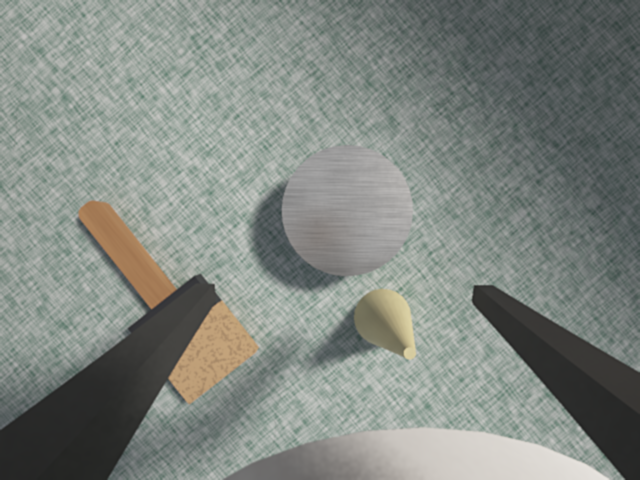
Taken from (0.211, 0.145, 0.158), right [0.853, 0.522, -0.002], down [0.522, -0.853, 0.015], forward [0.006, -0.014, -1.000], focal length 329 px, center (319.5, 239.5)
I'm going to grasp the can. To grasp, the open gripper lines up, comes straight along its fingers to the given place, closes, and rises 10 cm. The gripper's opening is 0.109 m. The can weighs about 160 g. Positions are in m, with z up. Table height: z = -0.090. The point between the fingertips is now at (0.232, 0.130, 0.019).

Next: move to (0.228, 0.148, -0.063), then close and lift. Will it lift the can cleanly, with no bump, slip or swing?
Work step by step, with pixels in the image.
Open fingertips: (263, 244) and (424, 244)
Their height above the table: 0.027 m
Way in: clear.
The fingers overlap it by 0.010 m from their tips.
Width at the pads: 0.075 m
Once gripped, the pads press on it about 25° from head-on.
Weight: about 160 g
Center of mass: (345, 212)
The pads can hold that.
Answer: Yes.
